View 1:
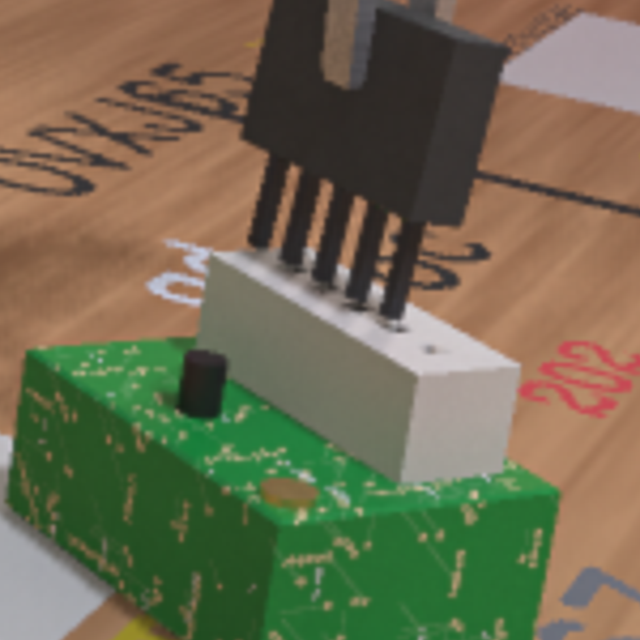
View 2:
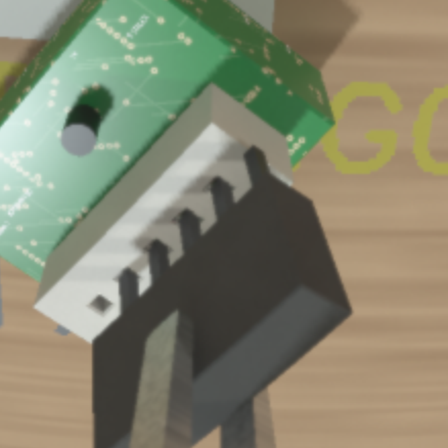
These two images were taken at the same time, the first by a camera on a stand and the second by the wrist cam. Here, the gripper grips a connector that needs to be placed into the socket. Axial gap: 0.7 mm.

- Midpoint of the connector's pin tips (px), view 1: (321, 281)
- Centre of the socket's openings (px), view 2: (157, 250)
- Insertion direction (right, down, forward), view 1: [-0.14, 0.95, 0.27]
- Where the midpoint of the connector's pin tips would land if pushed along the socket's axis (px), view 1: (321, 286)
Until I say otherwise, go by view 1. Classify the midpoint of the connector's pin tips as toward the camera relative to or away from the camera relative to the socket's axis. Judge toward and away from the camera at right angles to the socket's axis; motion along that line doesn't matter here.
Away
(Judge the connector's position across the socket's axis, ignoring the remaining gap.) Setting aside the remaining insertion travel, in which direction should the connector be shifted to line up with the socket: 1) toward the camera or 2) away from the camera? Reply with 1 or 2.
1
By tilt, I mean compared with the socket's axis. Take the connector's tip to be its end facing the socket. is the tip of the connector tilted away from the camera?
no
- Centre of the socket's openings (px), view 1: (360, 307)
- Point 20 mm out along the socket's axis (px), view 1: (383, 167)
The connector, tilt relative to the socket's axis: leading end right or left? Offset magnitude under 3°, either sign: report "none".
Left
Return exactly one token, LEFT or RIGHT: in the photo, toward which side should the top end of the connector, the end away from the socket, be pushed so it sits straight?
LEFT
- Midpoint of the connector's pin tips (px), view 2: (188, 218)
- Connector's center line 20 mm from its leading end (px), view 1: (356, 142)
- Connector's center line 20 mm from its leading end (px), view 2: (201, 299)
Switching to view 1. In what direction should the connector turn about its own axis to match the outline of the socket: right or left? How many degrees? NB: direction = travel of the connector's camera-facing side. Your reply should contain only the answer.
1° right
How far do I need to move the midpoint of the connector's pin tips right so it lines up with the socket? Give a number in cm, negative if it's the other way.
0.58
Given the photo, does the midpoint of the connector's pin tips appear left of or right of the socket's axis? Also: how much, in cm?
0.58 cm left
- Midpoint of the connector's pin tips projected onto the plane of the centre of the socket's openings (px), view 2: (188, 216)
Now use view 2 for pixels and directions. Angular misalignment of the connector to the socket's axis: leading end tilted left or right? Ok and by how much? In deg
6° left
